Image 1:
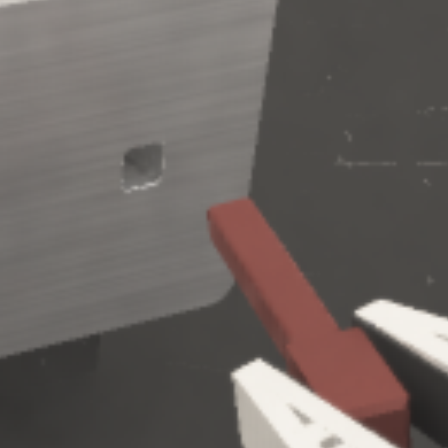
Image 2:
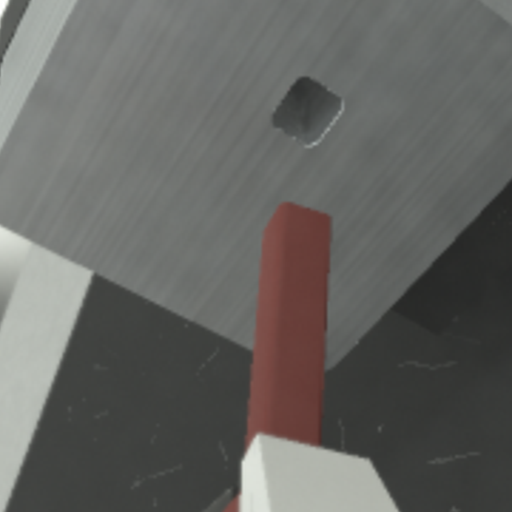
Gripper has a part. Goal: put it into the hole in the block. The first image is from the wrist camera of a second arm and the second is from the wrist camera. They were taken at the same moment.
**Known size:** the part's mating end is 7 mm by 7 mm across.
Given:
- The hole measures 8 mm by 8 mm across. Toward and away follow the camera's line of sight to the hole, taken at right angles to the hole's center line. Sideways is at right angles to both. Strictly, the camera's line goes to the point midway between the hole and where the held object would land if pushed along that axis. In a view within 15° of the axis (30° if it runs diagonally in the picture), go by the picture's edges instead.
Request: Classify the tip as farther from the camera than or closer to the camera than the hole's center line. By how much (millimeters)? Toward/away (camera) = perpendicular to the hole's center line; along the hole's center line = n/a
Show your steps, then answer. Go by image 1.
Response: Image 1: tip at x=229, y=218, hole at x=143, y=166
Image 2: tip at x=297, y=223, hole at x=307, y=112
Let g be the gap along the axis, d the offset away from image 1's camera, and s the offset downward in image 1
s ≈ -1.0 mm
In image 1 it looks 15.5 mm out along the axis: 0.7 g + 0.72 d = 15.5
In image 2 it looks -4.3 mm across the axis (right is positive): 1.0 d + 0.01 s = -4.3
Solving: g = 26.6 mm, d = -4.3 mm
Answer: closer, 4.3 mm
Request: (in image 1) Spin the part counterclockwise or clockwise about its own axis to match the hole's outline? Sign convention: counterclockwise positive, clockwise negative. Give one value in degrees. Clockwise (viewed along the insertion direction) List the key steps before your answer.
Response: Across its tip, its midline runs from x=210, y=223 to x=249, y=213
Matched to the hole, that would run from x=210, y=219 to x=249, y=217
So it's rolled about 14° counterclockwise
Answer: -14
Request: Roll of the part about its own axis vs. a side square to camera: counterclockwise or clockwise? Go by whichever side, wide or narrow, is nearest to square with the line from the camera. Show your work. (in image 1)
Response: Across its tip, its midline runs from x=210, y=223 to x=249, y=213
Square to the camera, that would run from x=212, y=228 to x=247, y=208
So it's rolled about 20° clockwise
Answer: clockwise
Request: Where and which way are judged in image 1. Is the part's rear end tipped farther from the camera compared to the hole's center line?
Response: no
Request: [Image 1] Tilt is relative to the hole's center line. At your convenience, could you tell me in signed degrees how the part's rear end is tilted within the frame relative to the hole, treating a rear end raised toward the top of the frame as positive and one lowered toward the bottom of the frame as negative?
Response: -13°
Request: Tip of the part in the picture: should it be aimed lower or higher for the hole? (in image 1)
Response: lower
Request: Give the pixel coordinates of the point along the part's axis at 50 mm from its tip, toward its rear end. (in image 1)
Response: x=358, y=414
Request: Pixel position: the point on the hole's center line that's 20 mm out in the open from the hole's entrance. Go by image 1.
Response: x=215, y=216
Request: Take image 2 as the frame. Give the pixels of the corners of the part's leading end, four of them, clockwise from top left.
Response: x=284, y=200, x=330, y=214, x=309, y=245, x=265, y=232
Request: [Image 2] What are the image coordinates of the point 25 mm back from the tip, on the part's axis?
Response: x=285, y=396
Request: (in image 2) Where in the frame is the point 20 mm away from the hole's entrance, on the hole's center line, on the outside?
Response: x=325, y=189
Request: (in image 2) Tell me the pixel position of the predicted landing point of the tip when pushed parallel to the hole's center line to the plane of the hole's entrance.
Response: x=276, y=116
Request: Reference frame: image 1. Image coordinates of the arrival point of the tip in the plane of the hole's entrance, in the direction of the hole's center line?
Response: x=131, y=151
